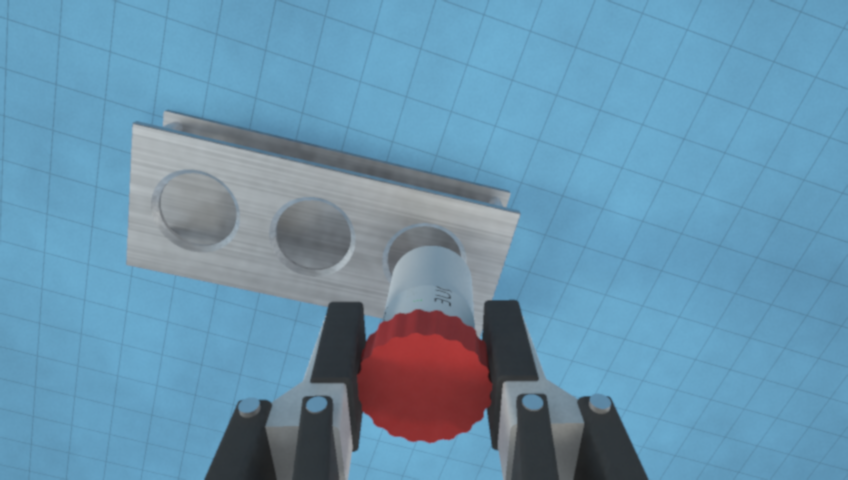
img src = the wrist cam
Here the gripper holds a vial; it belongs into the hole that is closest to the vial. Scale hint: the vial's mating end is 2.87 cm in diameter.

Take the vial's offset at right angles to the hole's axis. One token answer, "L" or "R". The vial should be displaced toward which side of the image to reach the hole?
L

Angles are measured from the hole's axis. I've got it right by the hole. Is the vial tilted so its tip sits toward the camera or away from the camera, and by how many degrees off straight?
Tip toward the camera, 2°

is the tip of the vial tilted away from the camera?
no

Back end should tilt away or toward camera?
toward

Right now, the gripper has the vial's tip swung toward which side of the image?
Right

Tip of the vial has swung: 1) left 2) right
2

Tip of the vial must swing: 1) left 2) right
1

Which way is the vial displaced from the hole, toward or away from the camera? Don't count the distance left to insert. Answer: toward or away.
toward

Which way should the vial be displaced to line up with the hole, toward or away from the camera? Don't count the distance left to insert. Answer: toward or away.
away

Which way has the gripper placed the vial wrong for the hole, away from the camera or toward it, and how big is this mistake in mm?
Toward the camera, 3.3 mm.
